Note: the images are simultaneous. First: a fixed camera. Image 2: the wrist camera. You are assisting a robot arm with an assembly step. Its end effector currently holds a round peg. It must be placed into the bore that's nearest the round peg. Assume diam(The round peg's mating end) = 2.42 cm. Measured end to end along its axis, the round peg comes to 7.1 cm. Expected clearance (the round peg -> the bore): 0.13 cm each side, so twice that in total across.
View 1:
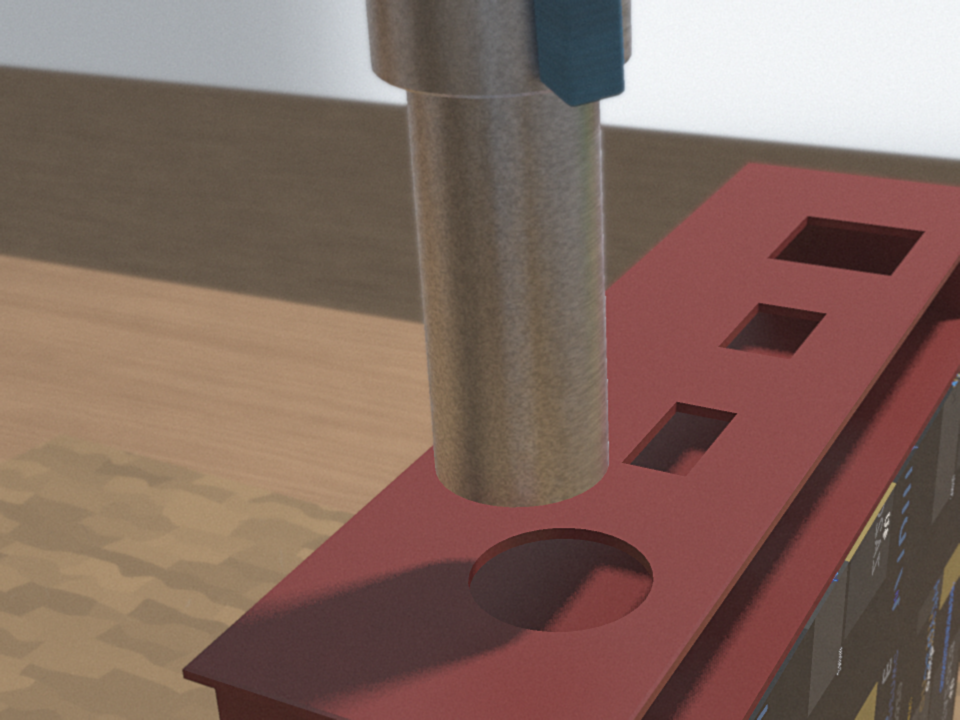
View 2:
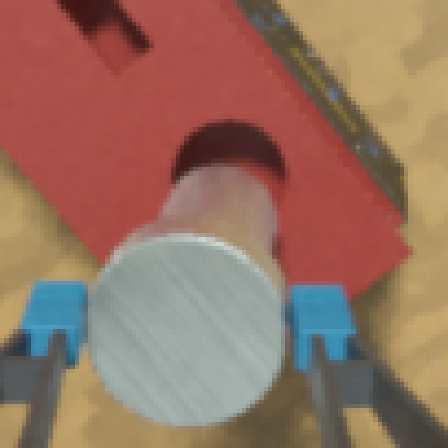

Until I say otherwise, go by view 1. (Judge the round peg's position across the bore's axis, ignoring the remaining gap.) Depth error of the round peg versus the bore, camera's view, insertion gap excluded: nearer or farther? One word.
nearer
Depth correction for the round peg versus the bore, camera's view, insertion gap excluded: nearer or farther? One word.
farther
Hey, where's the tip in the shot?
[521, 461]
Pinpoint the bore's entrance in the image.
[560, 577]
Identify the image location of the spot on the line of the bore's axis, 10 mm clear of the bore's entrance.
[558, 518]
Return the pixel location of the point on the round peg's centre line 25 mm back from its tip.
[513, 297]
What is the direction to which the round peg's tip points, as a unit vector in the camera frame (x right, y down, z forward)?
[0.06, 0.90, 0.44]
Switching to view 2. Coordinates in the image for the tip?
[220, 220]
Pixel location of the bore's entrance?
[229, 177]
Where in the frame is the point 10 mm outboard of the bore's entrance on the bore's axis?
[226, 187]
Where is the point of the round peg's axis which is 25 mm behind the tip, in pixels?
[210, 253]
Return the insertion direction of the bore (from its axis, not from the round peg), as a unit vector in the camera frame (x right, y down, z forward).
[0.08, -0.29, 0.95]
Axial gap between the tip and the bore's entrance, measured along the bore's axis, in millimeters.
20.4 mm
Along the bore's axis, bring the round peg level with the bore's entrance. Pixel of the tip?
[227, 197]
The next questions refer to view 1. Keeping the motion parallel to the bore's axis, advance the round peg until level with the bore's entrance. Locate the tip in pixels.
[528, 584]
